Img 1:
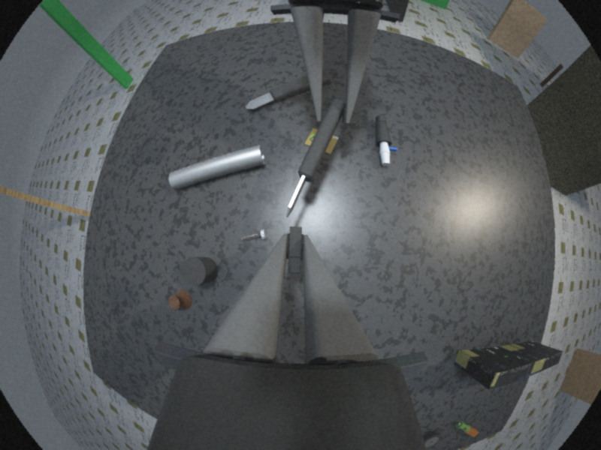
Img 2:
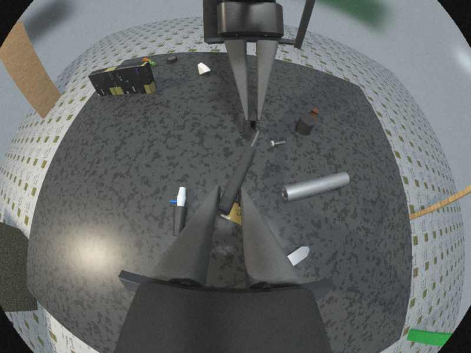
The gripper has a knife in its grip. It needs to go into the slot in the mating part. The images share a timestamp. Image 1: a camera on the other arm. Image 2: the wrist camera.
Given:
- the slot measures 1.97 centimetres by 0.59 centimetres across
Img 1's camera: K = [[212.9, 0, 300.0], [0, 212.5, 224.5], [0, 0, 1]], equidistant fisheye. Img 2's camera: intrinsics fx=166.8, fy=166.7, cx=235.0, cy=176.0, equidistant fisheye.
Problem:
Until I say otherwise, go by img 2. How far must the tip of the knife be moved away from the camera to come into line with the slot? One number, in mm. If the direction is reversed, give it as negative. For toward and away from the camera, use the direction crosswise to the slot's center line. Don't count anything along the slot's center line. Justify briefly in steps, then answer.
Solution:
Img 2: tip at (259, 131), slot at (252, 126)
Img 1: tip at (286, 217), slot at (295, 227)
Let g be the gap along the axis, d the offset away from img 2's camera, and s the offset to the right in img 2
s ≈ 7.6 mm
In img 2 it looks 8.1 mm out along the axis: 0.7 g + 0.71 d - 0.02 s = 8.1
In img 1 it looks 8.3 mm out along the axis: 1.0 g - 0.07 d + 0.01 s = 8.3
Solving: g = 8.5 mm, d = 3.3 mm
So: -3.3
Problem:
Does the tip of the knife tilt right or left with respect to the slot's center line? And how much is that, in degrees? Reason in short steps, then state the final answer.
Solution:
Tip at (259, 131)
50 mm back along its center line: (246, 159)
If it were straight, that would be at (262, 163)
The difference has a component of 15.2 px left
At about 0.86 px/mm, that's 15.2 / 0.86 = 17.7 mm
Its back end leans asin(17.7 / 50) = 21° that way, so its tip points right
So: Right, 21°
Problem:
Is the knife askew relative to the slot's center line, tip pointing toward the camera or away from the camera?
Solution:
Away
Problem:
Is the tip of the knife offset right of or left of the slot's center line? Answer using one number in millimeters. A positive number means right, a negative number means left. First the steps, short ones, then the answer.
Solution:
Tip at (259, 131), slot at (252, 126)
Gap along the axis ≈ 8.5 mm
Pushed straight in, it lands at (258, 127)
Its miss has a component of 5.5 px right
Scale that way ≈ 0.73 px/mm
Offset = 5.5 / 0.73 = 7.5 mm
So: 7.5
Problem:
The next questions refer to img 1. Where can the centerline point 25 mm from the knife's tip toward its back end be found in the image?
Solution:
(299, 190)
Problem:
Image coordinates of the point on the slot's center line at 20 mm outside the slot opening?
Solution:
(296, 203)
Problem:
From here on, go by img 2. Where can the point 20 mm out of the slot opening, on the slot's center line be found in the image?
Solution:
(253, 137)
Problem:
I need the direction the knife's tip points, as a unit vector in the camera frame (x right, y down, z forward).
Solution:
[0.37, -0.79, 0.48]
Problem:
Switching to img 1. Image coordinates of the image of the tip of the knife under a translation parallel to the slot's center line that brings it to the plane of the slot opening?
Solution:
(286, 227)
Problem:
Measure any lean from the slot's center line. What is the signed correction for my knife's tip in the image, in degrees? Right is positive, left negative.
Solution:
21°
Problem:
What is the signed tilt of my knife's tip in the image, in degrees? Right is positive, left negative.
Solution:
-21°
